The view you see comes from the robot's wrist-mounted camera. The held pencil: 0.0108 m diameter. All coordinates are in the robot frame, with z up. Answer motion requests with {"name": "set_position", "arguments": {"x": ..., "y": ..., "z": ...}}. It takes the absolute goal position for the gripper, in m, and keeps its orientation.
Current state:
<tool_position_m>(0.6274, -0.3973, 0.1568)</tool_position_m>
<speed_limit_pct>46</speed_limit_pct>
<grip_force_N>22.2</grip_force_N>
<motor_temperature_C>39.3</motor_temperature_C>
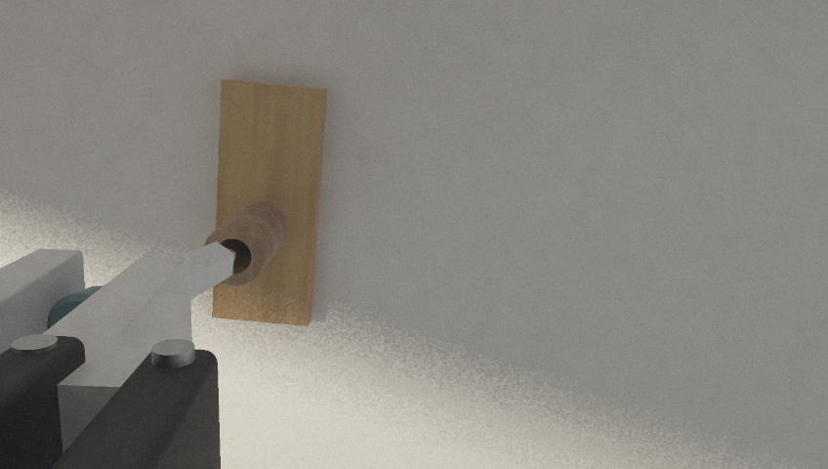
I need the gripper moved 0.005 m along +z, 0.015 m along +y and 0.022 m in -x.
{"name": "set_position", "arguments": {"x": 0.6054, "y": -0.3823, "z": 0.1618}}
